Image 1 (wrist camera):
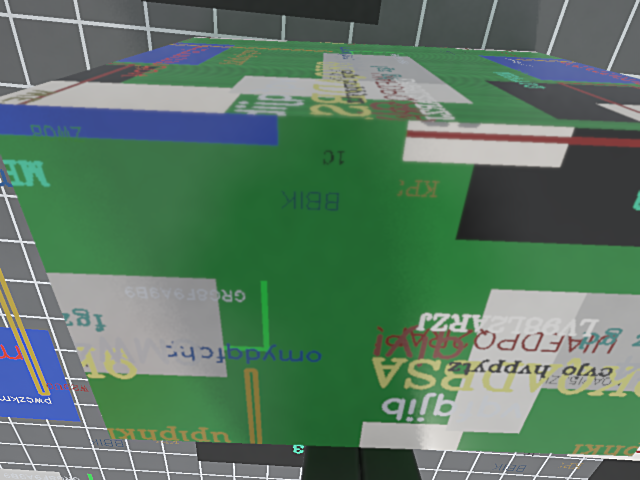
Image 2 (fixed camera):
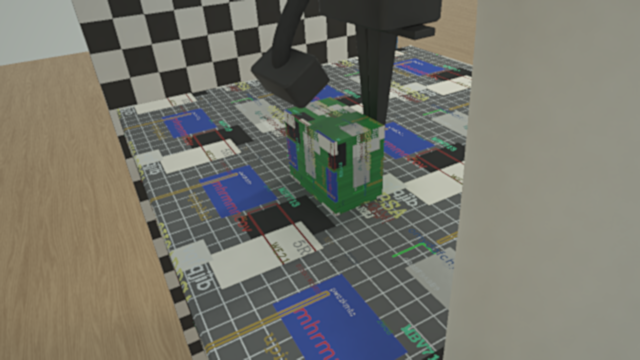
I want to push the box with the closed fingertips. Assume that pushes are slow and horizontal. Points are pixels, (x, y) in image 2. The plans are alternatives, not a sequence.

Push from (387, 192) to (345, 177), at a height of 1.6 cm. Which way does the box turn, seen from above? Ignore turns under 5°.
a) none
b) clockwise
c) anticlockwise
a

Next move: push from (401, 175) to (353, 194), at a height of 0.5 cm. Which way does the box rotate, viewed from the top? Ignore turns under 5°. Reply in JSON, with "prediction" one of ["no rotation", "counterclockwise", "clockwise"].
{"prediction": "clockwise"}

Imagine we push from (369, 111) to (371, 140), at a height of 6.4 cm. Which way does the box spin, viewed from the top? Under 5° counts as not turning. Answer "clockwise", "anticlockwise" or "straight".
clockwise
